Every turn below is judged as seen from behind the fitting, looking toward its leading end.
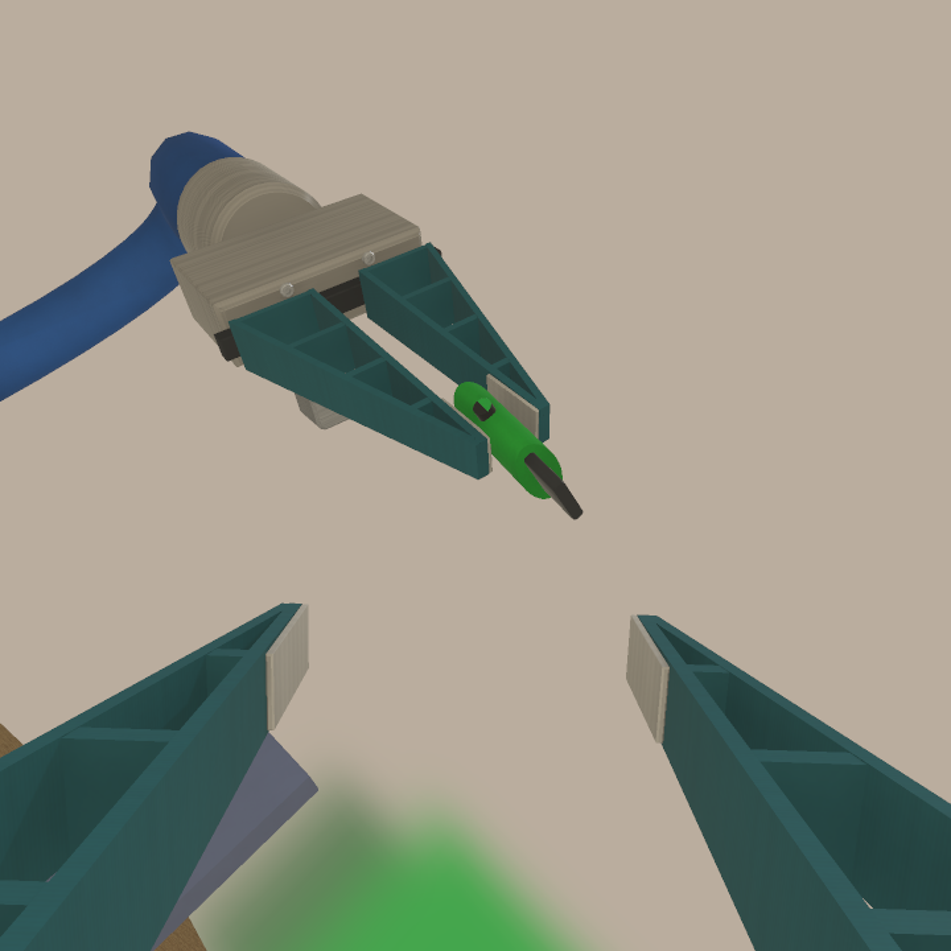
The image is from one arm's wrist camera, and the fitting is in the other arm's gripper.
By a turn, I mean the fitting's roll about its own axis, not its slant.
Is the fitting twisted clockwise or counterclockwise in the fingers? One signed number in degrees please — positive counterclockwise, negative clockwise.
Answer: -24.6
